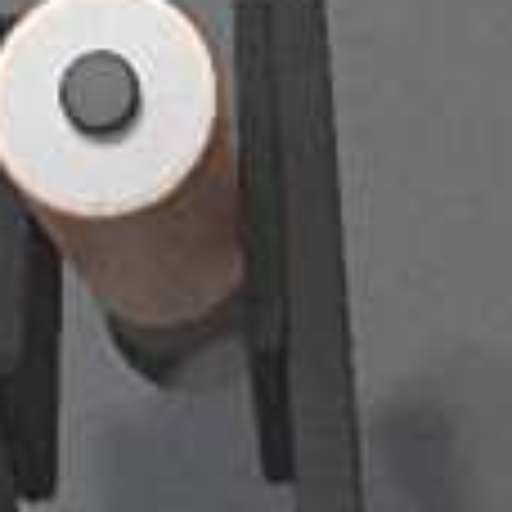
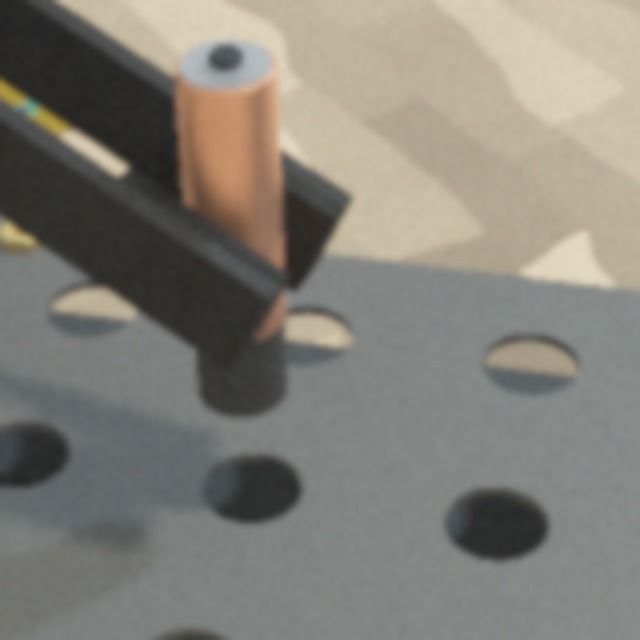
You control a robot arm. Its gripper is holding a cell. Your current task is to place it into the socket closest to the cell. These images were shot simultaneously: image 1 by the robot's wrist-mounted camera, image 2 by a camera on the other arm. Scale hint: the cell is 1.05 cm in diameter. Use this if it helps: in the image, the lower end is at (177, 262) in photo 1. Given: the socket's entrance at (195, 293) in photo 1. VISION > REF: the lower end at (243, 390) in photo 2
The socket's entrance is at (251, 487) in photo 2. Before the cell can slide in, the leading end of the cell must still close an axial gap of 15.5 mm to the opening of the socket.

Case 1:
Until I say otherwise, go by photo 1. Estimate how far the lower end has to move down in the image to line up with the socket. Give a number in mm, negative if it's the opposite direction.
-1
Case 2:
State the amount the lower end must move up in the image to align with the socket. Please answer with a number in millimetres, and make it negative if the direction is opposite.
+1
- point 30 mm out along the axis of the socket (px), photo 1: (156, 208)
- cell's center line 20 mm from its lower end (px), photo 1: (148, 199)
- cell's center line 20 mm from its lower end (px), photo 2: (235, 253)
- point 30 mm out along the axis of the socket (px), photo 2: (242, 294)
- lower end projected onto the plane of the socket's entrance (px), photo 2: (247, 486)
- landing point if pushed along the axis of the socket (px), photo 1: (195, 301)
